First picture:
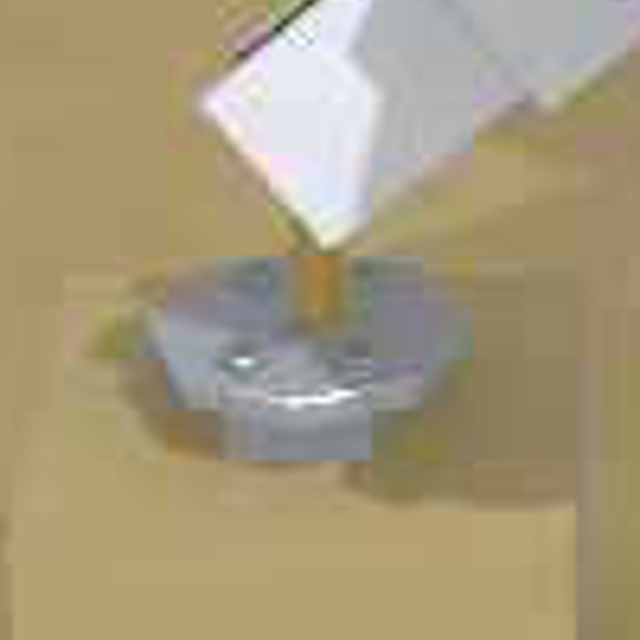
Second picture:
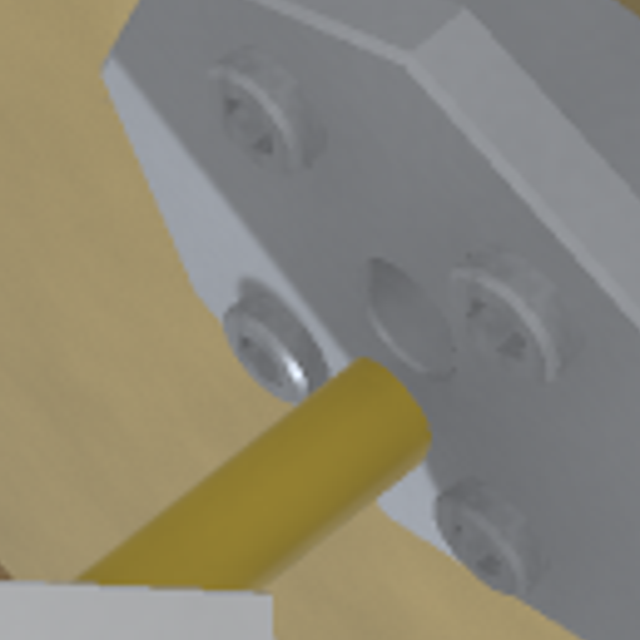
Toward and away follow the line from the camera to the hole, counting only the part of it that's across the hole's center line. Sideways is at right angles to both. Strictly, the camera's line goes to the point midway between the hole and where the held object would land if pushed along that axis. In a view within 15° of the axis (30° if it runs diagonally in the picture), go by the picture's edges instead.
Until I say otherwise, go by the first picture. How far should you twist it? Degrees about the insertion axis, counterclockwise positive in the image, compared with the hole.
+8
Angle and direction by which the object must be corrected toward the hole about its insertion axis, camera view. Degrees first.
8° counterclockwise
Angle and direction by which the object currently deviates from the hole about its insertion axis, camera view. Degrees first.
8° clockwise
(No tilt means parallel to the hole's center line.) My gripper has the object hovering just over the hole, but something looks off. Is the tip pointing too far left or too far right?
Too far right.
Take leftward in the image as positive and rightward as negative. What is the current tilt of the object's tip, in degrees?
-3°
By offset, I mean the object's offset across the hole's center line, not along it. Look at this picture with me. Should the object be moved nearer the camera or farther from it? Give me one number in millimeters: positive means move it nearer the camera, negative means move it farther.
-3.5 mm
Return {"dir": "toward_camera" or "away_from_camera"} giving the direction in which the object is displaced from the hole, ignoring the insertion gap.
{"dir": "toward_camera"}
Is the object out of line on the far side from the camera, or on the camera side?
On the camera side, 3.5 mm.
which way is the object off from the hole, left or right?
right
